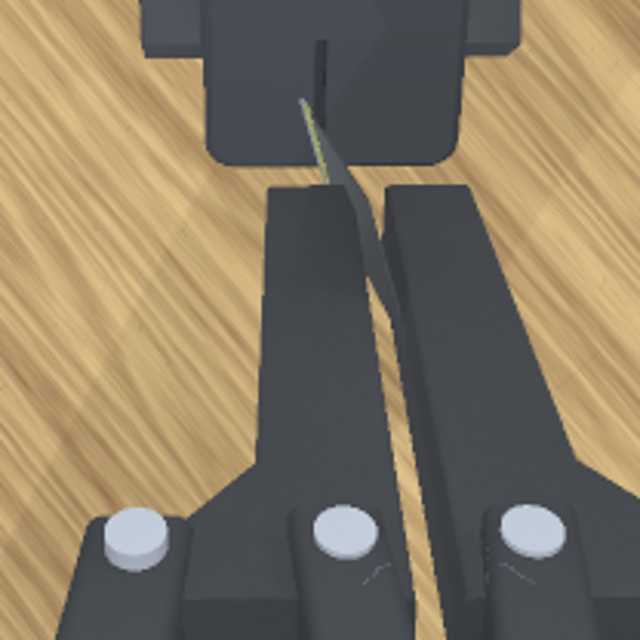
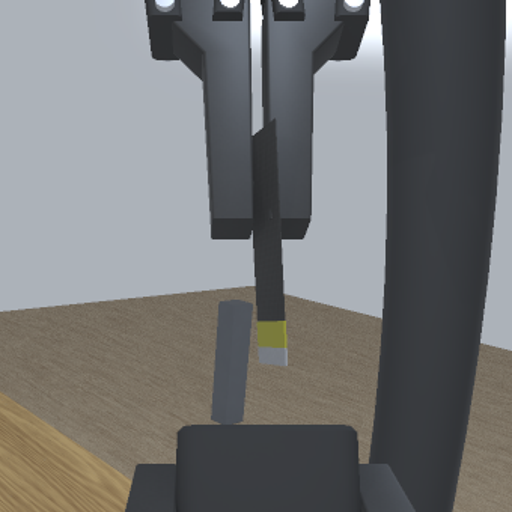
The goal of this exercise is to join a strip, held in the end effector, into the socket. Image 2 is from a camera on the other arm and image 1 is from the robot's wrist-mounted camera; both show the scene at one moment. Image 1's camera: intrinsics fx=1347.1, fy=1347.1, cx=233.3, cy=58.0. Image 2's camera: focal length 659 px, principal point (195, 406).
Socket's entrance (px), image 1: (320, 95)
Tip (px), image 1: (317, 156)
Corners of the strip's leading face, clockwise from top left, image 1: (299, 100), (303, 99), (336, 211), (332, 212)
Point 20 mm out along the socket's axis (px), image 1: (329, 167)
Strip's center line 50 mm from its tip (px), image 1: (385, 272)
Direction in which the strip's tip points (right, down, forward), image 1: [-0.07, -0.15, 0.99]
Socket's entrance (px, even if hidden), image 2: (268, 436)
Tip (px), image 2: (272, 364)
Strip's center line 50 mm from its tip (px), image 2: (261, 141)
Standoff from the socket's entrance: 17 mm
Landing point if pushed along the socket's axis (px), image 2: (274, 436)
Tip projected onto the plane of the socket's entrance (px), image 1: (310, 95)

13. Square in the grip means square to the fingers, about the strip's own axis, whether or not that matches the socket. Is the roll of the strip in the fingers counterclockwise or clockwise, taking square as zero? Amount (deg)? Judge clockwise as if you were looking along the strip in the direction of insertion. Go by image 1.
Counterclockwise, 16°

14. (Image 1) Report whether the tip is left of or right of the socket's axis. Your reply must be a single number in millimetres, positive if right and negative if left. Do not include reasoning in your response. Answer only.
-1

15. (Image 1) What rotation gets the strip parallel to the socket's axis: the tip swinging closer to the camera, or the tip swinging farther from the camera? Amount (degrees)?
Closer, 17°

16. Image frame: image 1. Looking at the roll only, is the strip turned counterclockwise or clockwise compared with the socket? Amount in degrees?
Counterclockwise, 16°

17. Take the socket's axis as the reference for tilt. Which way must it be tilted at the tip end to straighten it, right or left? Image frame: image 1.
right

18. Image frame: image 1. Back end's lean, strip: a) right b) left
a

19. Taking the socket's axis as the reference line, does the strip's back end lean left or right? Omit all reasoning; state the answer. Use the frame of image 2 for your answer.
Left

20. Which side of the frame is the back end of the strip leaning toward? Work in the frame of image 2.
Left
